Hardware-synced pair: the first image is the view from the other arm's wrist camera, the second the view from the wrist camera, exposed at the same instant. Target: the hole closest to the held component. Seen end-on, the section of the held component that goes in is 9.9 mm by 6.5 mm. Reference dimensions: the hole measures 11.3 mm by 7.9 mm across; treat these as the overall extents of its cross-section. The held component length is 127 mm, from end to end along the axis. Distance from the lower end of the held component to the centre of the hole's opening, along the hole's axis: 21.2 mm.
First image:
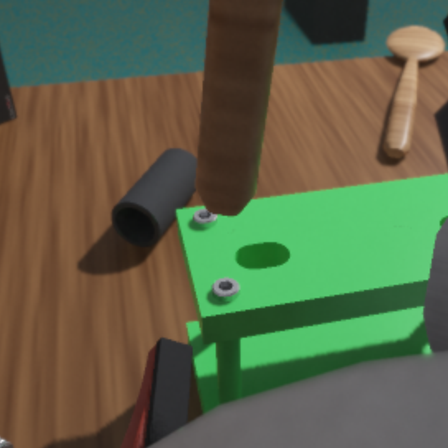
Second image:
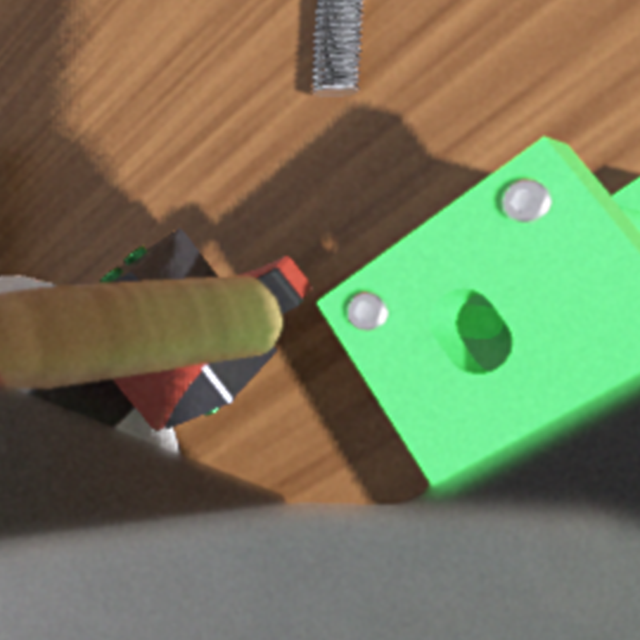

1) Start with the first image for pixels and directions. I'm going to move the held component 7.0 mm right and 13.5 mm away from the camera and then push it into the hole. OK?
Not yet. Tilt the held component's tail end 7° left, pivoting on its leading end. Roll it 18° counterclockwise, as seen from its tail end. Then make that move, and guide it straight in.
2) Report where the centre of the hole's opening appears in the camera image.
[262, 255]
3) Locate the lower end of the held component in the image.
[223, 208]
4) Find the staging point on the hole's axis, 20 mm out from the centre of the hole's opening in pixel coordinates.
[263, 170]
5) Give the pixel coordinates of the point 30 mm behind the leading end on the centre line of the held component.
[242, 29]
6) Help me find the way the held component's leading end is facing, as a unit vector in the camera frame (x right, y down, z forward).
[-0.13, 0.80, 0.59]
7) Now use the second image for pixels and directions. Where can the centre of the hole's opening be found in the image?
[470, 331]
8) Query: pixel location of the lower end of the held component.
[264, 314]
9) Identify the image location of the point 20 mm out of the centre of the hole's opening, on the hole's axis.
[391, 324]
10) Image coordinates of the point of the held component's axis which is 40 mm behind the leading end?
[65, 335]
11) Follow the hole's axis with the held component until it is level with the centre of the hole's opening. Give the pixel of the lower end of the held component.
[352, 321]
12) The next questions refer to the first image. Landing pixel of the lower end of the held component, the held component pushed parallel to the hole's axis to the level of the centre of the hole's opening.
[226, 302]
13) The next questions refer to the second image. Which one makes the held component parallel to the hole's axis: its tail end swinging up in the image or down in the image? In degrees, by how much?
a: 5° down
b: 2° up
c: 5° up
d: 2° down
c
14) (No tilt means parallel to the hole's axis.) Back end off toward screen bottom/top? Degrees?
Toward screen bottom, 5°
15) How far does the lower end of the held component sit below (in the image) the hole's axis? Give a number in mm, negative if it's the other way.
0.0
